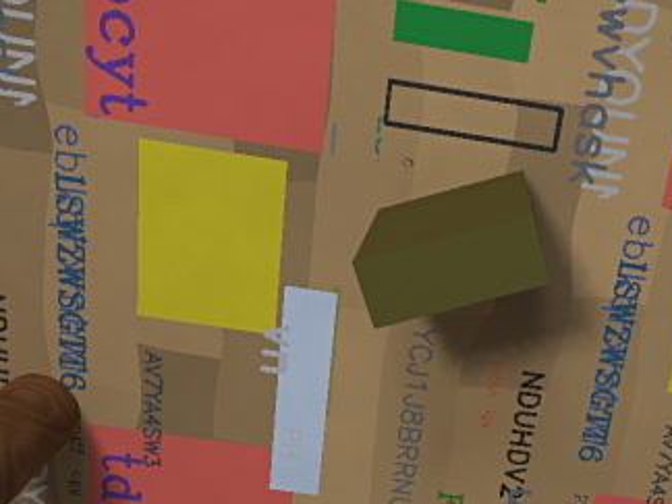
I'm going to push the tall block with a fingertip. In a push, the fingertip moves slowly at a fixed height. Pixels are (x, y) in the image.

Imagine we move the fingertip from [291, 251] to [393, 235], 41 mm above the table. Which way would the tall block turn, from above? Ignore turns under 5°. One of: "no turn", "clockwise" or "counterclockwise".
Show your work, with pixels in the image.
In the image, it goes mostly right.
The center of mass is at [455, 242]. Projected to the push's height, it's at [454, 251].
The push's line passes above the center of mass.
Pushing right, above the center of mass, turns it clockwise.
Answer: clockwise
